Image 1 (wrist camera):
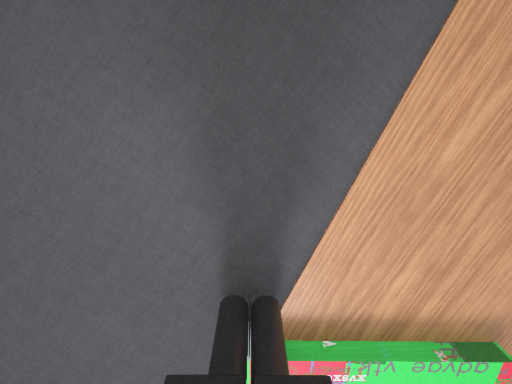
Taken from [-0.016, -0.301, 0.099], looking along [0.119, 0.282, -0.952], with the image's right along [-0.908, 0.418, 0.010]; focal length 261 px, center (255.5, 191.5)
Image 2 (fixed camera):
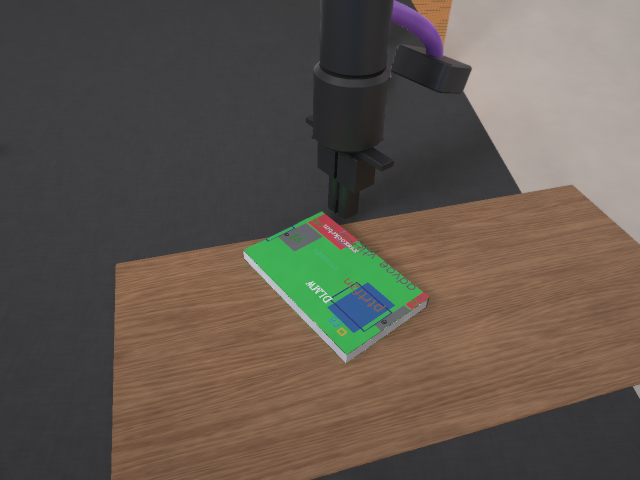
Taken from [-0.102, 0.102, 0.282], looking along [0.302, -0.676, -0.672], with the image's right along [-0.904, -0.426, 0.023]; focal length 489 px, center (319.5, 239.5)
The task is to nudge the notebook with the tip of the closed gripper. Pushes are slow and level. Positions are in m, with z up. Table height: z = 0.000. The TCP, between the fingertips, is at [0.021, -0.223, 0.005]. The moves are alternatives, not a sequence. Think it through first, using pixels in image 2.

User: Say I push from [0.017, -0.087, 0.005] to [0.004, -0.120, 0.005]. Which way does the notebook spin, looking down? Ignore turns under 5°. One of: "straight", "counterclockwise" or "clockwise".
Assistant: Center of mass: [332, 277]
Path: [273, 316] to [310, 292]
The line of the push goes through the center of mass.
That leaves almost no lever to turn it.
Answer: straight

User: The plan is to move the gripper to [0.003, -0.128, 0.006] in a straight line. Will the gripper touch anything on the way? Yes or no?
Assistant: Path of the gripper's tip: [342, 209] to [315, 284]
Height above the table: 0.005 m to 0.006 m
After 0.015 m, a finger hits the notebook at [330, 218].
Answer: Yes

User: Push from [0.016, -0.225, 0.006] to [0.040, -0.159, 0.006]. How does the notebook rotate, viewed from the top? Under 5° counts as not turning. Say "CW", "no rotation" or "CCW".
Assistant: Center of mass: [332, 277]
Path: [349, 209] to [291, 244]
Looking along the push, its line passes 0.049 m right of the center of mass.
Pushing on the right turns it counterclockwise.
Answer: CCW

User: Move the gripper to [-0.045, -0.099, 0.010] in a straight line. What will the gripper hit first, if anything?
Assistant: Path of the gripper's tip: [342, 209] to [359, 332]
Height above the table: 0.005 m to 0.010 m
After 0.021 m, a finger hits the notebook at [336, 223].
Answer: The notebook

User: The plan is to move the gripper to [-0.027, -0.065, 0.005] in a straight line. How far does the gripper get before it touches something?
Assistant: Path of the gripper's tip: [342, 209] to [315, 364]
Height above the table: 0.005 m to 0.005 m
After 0.016 m, a finger hits the notebook at [332, 219].
Answer: About 0.016 m
